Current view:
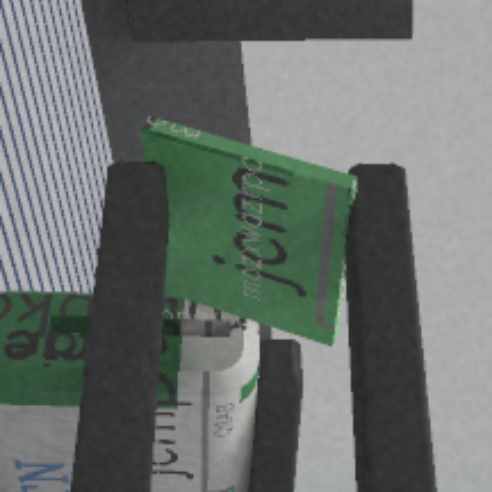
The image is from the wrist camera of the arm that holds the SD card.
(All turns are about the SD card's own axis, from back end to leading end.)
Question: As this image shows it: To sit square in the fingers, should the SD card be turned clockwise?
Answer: No

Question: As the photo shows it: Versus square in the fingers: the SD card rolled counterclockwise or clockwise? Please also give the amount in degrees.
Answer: Clockwise, 20°

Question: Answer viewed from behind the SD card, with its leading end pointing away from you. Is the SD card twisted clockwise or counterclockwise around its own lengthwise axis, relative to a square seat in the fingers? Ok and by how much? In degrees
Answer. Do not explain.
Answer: Clockwise, 20°

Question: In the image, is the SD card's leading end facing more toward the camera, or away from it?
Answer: Away
